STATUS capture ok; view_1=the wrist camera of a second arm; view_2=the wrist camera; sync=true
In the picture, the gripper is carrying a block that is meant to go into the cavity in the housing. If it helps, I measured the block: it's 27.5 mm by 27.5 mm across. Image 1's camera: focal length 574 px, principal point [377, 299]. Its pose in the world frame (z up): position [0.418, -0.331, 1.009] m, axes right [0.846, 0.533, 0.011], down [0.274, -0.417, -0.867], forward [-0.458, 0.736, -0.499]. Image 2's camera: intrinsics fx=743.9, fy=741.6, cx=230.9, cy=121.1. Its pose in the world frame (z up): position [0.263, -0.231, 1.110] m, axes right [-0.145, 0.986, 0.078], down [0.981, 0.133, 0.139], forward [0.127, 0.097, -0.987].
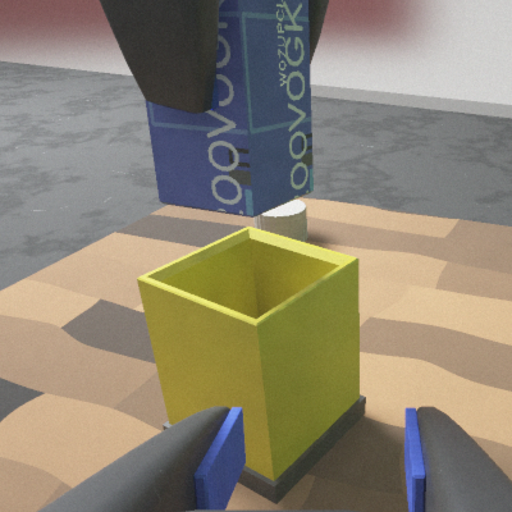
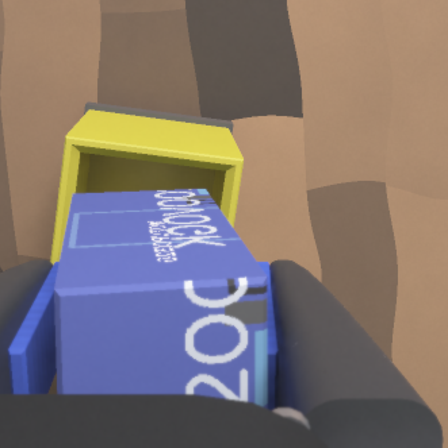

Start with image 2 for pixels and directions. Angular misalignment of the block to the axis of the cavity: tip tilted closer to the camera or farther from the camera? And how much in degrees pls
farther, 3 degrees

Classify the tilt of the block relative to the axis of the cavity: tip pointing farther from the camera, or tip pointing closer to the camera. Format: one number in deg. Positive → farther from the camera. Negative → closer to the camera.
+3

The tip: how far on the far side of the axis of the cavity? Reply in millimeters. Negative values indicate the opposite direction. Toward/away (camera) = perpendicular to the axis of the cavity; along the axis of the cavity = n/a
-1.4

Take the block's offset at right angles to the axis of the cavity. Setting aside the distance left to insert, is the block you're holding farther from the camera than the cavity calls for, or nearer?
Nearer

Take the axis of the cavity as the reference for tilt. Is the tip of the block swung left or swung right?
It's swung left.

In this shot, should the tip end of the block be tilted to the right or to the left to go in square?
It should be tilted to the right.

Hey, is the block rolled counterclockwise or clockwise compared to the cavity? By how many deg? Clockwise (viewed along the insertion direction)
counterclockwise, 8 degrees

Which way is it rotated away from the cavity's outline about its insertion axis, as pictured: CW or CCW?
CCW
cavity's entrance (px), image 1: [251, 267]
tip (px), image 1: [240, 198]
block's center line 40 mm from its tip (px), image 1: [226, 26]
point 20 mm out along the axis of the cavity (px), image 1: [244, 197]
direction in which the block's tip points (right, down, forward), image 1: [-0.02, 0.91, 0.41]
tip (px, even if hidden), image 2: [141, 254]
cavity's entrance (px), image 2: [144, 234]
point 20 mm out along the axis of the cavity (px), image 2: [140, 261]
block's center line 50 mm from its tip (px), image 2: [158, 349]
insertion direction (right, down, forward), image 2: [-0.08, -0.14, 0.99]
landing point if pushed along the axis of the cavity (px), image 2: [144, 228]
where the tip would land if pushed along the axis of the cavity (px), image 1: [247, 266]
